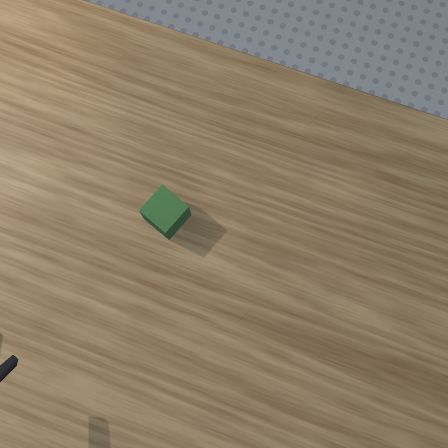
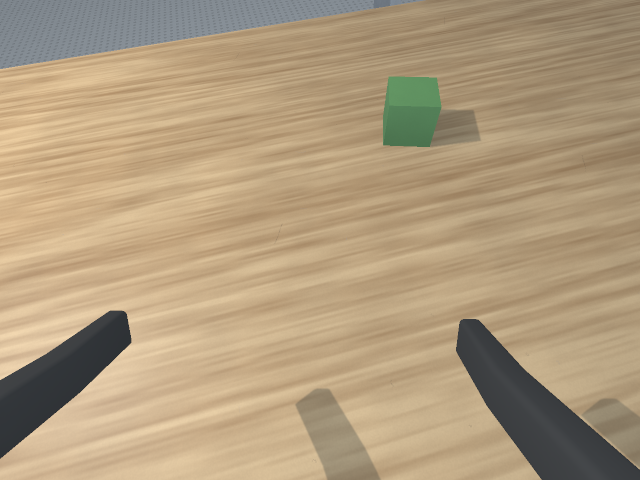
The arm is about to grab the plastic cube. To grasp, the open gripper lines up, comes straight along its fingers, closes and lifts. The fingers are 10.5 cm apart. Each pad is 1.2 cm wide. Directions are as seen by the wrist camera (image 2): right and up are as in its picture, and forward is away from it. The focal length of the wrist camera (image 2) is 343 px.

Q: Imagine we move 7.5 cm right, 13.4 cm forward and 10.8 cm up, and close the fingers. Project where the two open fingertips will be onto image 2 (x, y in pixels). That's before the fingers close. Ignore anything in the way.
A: [337, 129] and [487, 129]

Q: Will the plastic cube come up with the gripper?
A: Yes

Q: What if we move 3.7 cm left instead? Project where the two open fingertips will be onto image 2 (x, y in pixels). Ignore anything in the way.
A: [15, 327] and [337, 336]

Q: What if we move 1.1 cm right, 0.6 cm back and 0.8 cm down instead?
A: [153, 359] and [501, 370]

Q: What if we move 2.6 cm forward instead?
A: [164, 311] and [430, 318]

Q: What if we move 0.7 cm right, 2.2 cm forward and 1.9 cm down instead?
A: [178, 361] and [452, 370]
